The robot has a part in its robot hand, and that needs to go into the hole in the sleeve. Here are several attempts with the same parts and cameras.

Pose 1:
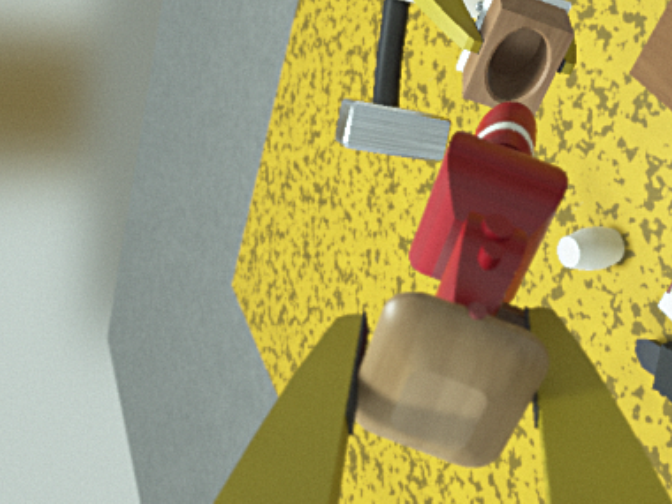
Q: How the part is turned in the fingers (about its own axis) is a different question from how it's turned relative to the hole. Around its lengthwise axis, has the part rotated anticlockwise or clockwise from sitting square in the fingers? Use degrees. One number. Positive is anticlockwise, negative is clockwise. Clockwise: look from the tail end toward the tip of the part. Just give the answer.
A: -20
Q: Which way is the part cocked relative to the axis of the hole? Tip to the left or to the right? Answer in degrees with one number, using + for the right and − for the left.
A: 10
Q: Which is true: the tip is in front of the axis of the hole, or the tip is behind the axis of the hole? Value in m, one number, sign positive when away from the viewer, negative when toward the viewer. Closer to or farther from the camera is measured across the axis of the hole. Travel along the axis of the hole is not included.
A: 0.005
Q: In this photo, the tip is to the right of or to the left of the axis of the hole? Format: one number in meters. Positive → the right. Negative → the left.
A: -0.006
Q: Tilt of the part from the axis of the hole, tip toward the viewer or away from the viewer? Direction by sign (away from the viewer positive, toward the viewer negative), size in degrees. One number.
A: 3
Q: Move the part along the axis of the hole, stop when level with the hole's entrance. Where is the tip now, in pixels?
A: (499, 82)
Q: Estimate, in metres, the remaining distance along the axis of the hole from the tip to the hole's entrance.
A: 0.031 m

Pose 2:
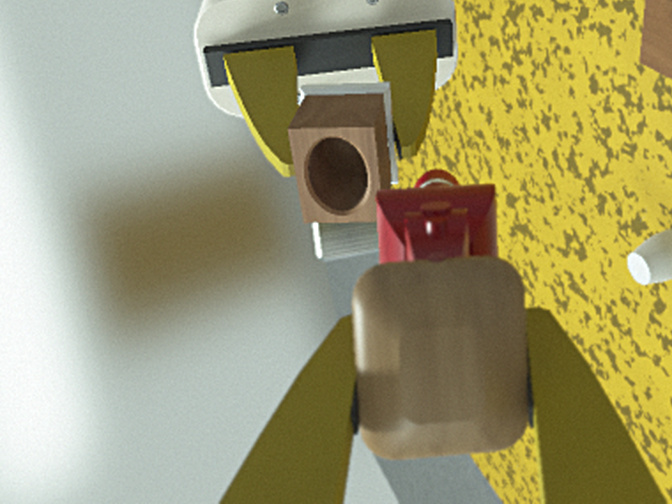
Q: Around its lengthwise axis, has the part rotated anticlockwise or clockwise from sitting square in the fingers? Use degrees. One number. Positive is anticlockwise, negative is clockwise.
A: 0
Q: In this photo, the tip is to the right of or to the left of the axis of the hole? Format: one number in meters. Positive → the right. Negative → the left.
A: 0.029
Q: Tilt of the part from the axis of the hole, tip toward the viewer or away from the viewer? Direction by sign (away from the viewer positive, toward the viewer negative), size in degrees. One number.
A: 20
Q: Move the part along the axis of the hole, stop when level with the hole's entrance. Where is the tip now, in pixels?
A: (439, 192)
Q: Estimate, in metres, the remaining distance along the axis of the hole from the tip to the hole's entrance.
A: 0.009 m

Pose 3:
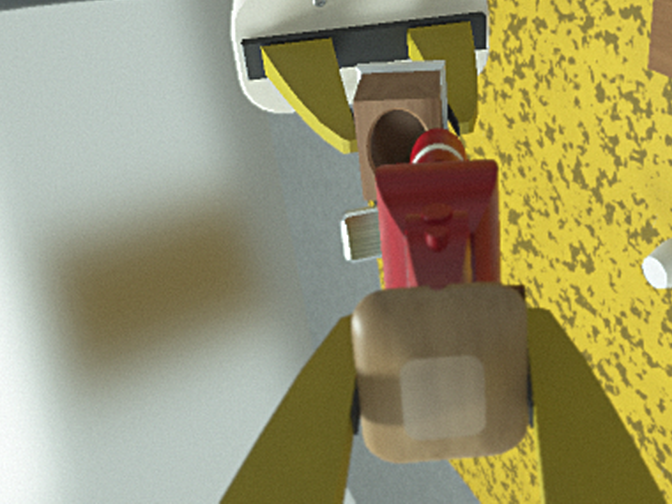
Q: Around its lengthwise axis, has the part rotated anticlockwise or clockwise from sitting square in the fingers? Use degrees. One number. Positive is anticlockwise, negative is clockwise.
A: 0
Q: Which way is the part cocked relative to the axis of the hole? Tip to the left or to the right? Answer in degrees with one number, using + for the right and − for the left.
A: -1
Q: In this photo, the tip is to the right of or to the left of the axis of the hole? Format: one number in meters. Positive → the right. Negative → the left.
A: 0.011
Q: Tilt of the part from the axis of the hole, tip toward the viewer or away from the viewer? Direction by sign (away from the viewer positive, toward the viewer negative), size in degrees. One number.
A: 6
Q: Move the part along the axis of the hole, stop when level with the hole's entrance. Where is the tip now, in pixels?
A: (440, 151)
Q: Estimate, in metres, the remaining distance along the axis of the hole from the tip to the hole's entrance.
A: 0.009 m

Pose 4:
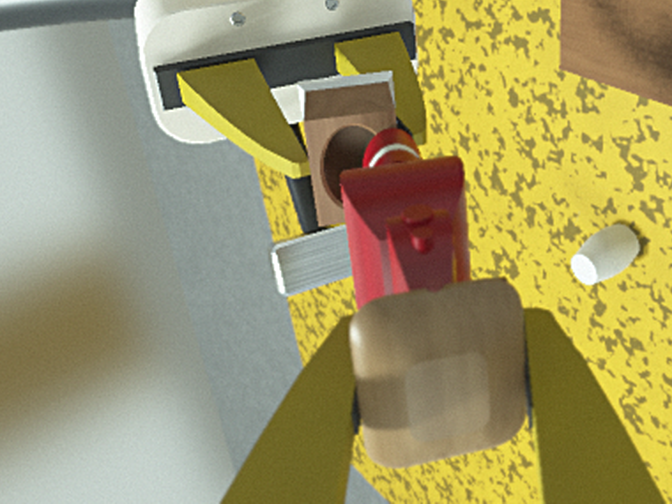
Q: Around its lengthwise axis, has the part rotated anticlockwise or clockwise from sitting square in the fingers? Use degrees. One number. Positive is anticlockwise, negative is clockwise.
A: 1
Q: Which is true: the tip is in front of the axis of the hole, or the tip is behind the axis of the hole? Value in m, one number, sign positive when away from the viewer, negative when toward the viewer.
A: 0.001
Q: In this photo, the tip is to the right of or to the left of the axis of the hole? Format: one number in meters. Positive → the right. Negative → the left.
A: 0.009
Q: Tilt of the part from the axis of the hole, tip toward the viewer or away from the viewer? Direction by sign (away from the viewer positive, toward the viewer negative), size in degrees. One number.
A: 4
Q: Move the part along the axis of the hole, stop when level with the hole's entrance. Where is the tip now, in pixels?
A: (392, 166)
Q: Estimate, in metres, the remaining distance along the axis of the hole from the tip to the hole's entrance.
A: 0.001 m

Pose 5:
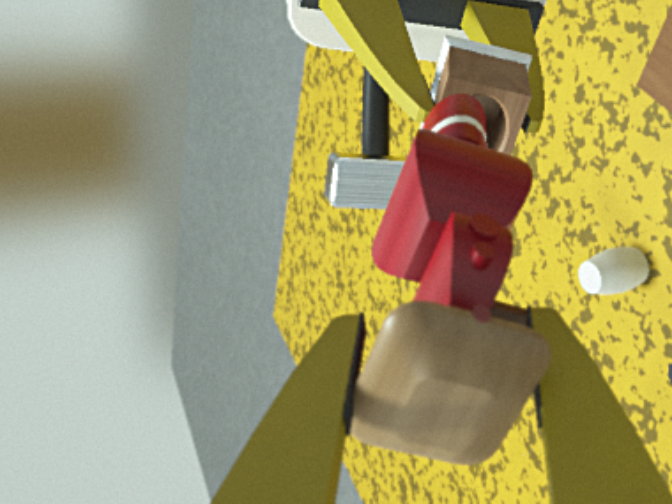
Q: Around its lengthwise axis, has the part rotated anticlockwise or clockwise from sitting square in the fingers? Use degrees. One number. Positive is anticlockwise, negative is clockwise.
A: -23
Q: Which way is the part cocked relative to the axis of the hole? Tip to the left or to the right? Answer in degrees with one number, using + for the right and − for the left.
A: 0
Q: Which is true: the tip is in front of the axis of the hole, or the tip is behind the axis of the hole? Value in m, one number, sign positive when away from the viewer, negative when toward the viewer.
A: -0.007
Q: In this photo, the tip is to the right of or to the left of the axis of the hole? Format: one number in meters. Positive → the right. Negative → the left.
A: -0.006
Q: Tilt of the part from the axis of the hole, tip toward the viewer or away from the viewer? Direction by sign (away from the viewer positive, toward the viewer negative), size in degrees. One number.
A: 0
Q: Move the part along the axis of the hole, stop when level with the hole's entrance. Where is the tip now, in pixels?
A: (453, 114)
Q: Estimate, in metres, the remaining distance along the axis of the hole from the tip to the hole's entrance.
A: 0.008 m

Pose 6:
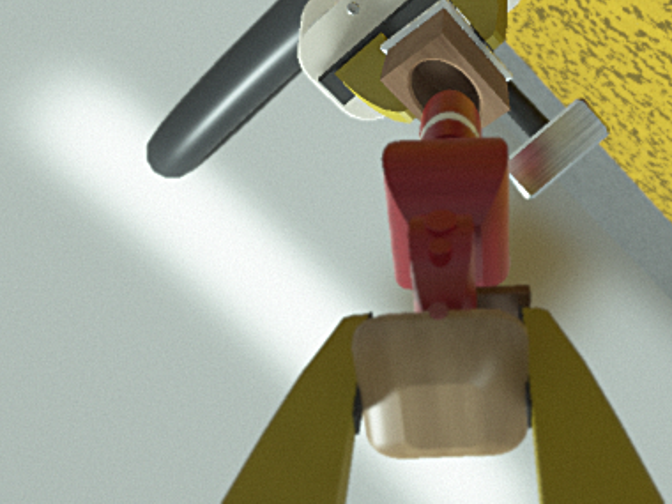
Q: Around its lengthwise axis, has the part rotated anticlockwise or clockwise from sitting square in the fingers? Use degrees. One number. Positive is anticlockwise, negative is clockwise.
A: 0
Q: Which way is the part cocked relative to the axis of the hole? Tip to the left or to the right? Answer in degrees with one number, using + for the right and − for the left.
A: 0
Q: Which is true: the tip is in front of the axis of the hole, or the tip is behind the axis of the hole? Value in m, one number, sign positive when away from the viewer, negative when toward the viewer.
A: -0.002
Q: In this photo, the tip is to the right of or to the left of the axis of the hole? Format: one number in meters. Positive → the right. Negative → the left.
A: 0.002
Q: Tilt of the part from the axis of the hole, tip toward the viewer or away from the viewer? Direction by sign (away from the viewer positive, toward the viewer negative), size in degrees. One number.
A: -1
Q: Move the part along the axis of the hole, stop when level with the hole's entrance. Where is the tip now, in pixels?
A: (452, 87)
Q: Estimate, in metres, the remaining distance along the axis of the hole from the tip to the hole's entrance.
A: 0.022 m

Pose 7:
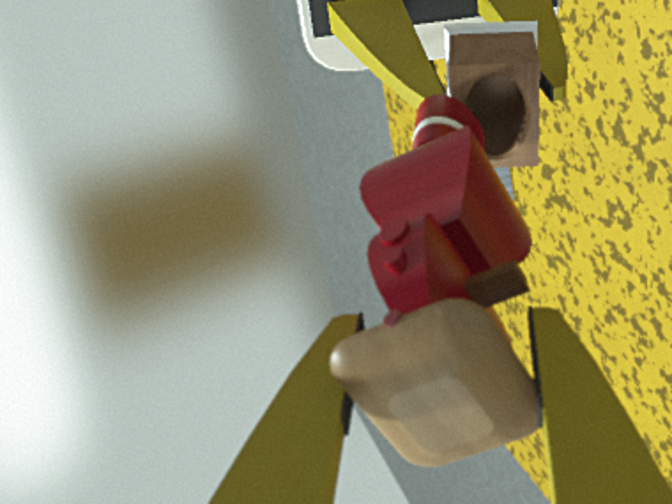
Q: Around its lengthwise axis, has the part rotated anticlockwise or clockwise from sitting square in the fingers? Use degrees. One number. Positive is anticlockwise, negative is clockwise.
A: 25
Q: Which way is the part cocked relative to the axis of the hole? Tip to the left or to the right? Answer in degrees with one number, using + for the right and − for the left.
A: 0
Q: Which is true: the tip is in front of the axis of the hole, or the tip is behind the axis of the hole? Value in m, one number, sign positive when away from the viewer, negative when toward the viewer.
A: 0.002
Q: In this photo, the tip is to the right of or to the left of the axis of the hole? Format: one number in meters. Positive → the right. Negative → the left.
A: -0.012
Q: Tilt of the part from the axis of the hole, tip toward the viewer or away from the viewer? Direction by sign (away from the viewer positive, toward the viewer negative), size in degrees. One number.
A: 0
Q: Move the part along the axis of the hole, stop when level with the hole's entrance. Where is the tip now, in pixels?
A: (451, 125)
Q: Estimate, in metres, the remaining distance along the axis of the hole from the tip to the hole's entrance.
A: 0.002 m

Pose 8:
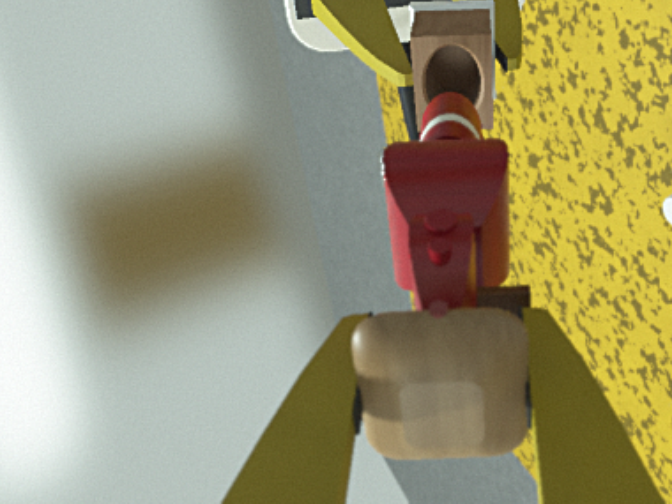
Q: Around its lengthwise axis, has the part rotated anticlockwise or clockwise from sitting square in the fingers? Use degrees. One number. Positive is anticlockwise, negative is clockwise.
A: 0
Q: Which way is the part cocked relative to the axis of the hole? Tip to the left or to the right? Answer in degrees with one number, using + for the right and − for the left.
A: 0
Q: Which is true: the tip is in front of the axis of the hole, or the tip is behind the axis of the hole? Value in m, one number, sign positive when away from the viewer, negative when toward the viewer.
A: 0.000
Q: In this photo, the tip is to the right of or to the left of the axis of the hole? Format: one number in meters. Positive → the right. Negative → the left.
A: 0.000
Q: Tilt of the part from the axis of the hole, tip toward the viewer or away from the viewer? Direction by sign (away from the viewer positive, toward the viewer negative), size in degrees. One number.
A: 0
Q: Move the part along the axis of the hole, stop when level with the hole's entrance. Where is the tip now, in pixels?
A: (453, 84)
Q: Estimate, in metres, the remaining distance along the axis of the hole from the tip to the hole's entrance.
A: 0.025 m
